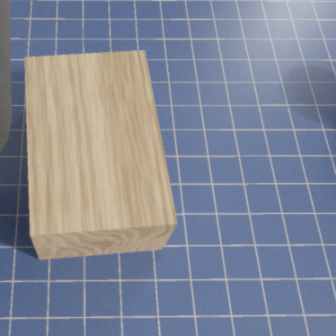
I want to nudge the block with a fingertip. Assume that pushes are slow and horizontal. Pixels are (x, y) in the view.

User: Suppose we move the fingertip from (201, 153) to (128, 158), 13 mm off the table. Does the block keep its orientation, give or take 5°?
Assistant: Yes
